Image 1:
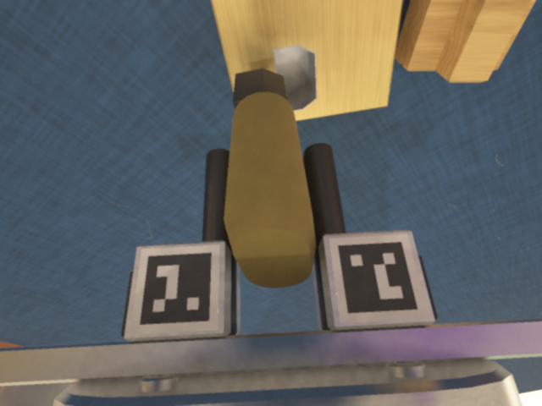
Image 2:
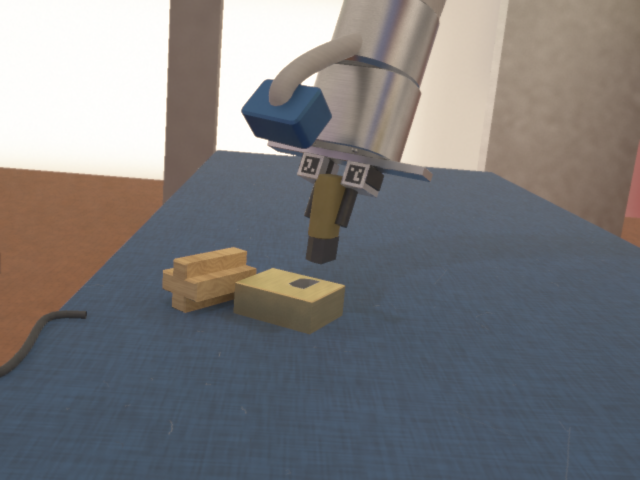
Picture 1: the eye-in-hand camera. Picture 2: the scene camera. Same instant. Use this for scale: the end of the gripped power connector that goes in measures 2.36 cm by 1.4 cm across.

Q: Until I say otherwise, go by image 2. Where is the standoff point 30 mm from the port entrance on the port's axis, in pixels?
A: [306, 241]
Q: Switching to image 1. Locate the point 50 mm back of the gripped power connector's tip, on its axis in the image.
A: [272, 227]
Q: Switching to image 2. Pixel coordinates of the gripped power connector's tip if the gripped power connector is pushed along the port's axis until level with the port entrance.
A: [317, 287]
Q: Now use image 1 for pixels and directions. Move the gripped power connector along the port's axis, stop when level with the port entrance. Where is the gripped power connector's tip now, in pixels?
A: [263, 80]
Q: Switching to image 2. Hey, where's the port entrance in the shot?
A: [303, 283]
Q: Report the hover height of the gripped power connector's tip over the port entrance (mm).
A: 20 mm
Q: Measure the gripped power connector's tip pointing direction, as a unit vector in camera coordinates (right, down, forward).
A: [-0.14, 0.97, 0.19]
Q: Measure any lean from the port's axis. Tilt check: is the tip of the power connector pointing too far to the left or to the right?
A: left
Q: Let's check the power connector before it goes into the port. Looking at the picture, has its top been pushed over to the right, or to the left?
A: Right
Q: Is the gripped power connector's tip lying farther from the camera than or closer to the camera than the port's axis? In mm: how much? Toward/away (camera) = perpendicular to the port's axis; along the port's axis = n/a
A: Closer, 8 mm
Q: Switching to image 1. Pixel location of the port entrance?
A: [296, 80]
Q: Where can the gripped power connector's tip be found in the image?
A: [265, 104]
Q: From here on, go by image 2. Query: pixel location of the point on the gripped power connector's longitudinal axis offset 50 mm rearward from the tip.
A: [330, 188]
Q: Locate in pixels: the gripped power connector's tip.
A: [319, 259]
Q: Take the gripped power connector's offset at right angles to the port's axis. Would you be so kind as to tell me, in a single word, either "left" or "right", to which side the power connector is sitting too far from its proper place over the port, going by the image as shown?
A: right
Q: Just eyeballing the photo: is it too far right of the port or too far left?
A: It's too far right.
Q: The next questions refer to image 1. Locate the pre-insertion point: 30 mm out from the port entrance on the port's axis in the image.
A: [308, 119]
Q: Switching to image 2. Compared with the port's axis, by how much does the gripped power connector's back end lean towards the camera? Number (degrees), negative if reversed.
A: -2.3
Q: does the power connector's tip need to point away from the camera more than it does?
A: yes
